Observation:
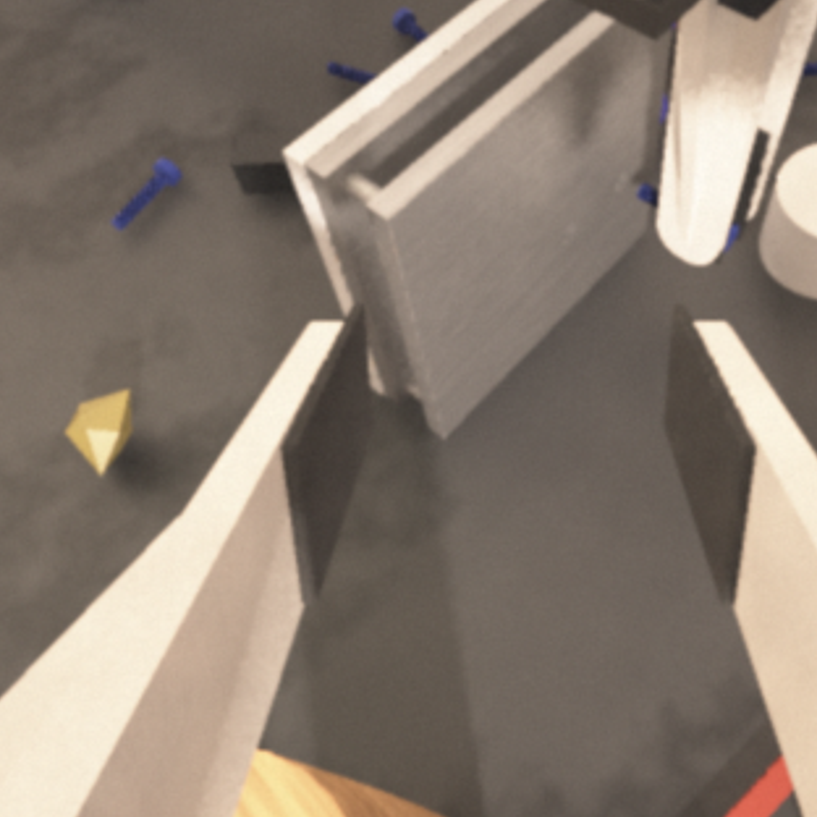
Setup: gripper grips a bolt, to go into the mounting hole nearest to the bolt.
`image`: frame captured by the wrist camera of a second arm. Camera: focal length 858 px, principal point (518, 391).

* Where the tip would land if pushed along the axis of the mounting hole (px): (622, 179)

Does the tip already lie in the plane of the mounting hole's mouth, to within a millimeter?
No
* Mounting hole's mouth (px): (622, 180)
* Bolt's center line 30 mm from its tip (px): (728, 240)
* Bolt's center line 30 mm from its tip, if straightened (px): (728, 239)
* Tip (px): (641, 190)

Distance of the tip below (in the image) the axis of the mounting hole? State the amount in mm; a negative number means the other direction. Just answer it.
-0.2

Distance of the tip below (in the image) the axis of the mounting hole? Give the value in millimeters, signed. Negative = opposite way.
-0.2
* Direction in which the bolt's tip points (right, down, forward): [-0.76, -0.54, 0.35]
